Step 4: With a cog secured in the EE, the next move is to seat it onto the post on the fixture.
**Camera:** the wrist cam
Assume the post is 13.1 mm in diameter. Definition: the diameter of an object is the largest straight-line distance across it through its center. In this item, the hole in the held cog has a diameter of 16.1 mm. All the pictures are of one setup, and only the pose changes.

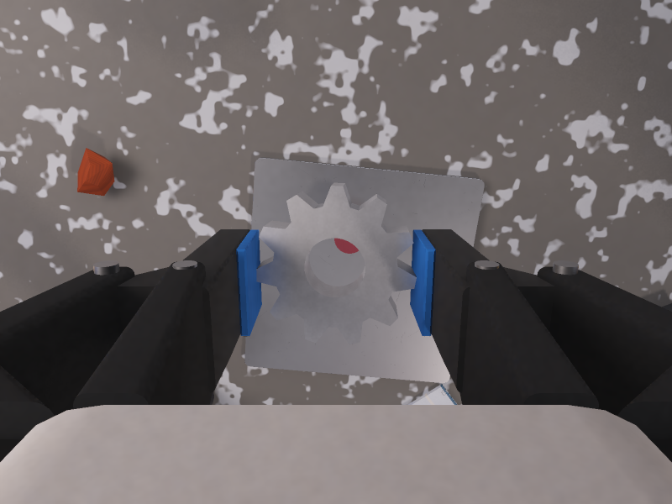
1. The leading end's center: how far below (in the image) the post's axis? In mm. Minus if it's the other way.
-12.6
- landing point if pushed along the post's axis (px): x=337, y=209

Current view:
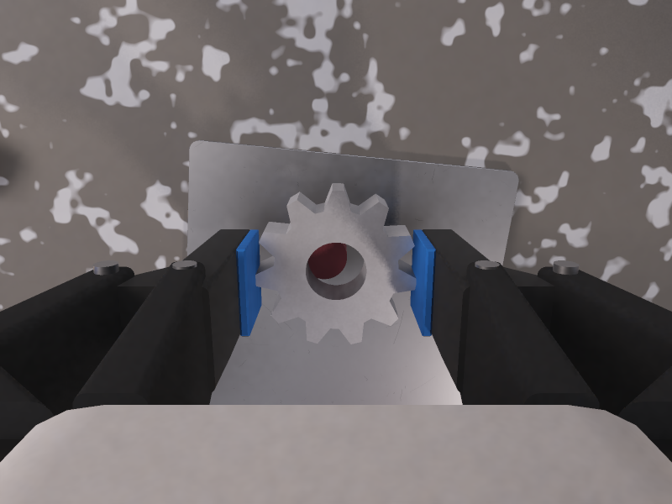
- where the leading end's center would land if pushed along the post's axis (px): x=336, y=257

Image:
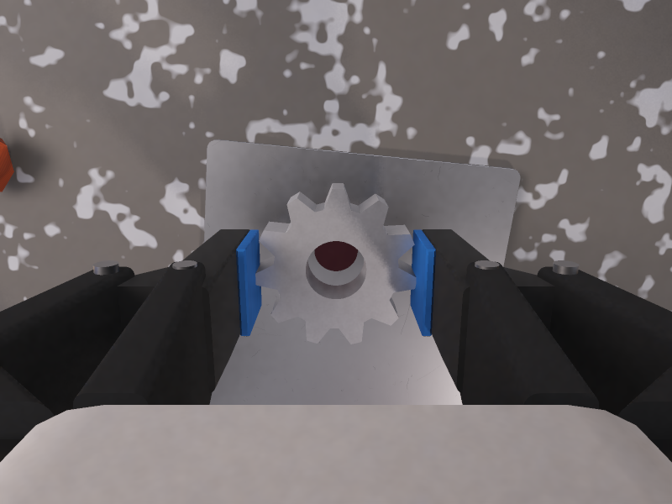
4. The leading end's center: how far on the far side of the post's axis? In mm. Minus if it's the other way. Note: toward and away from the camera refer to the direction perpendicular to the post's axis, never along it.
0.0
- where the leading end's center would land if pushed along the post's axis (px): x=336, y=250

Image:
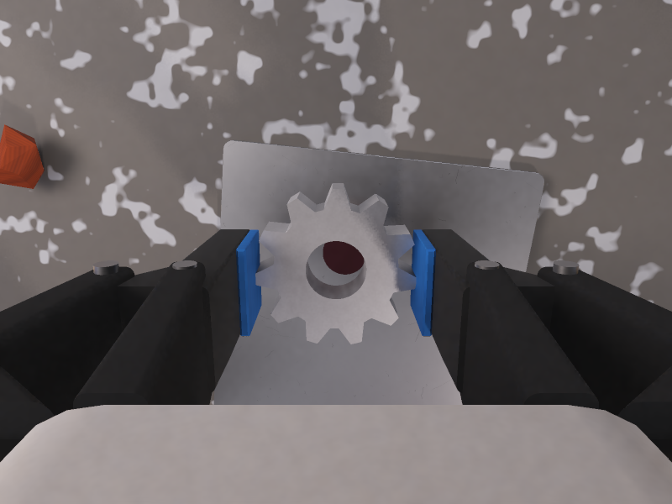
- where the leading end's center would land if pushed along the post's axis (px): x=338, y=252
